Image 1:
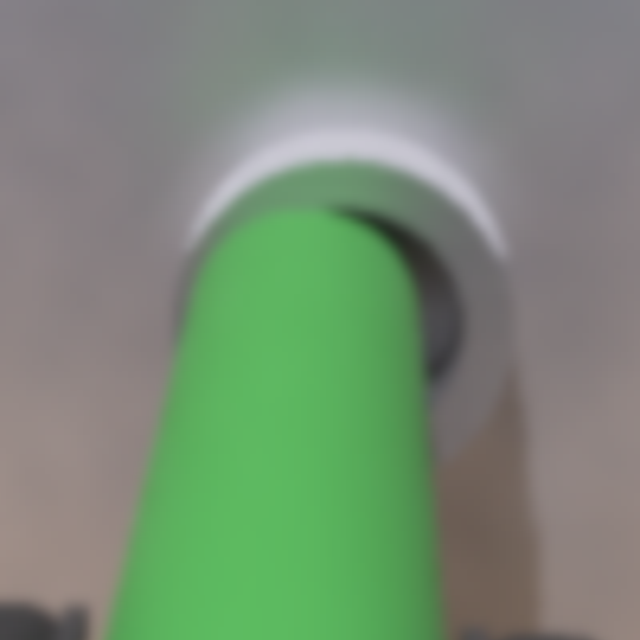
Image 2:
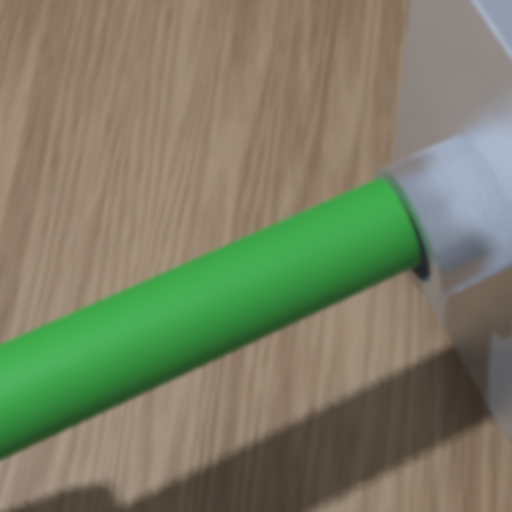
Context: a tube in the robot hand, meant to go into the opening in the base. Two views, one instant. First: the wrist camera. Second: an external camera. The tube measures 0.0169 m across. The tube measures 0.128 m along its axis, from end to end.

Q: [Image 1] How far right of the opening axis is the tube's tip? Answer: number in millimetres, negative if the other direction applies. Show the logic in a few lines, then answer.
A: Tip at [303, 323], opening at [343, 328]
Gap along the axis ≈ 0.2 mm
Pushed straight in, it lands at [303, 323]
Its miss has a component of 39.3 px left
Scale that way ≈ 13.65 px/mm
Offset = 39.3 / 13.65 = 2.9 mm
Answer: -2.9

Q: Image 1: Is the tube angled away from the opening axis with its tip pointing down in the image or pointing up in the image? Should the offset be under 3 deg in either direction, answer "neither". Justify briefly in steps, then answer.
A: Tip at [303, 323]
50 mm back along its center line: [289, 489]
If it were straight, that would be at [284, 482]
The difference has a component of 6.5 px down in the image
At about 16.47 px/mm, that's 6.5 / 16.47 = 0.4 mm
Its tail end leans asin(0.4 / 50) = 0° that way
Answer: neither
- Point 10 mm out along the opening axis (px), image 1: [341, 355]
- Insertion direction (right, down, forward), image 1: [0.02, -0.20, 0.98]
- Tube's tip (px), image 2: [397, 221]
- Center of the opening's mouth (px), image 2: [406, 235]
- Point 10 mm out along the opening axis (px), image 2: [355, 258]
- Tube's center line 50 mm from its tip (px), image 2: [129, 343]
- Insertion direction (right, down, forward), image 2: [0.89, -0.36, 0.28]
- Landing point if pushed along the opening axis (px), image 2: [398, 221]
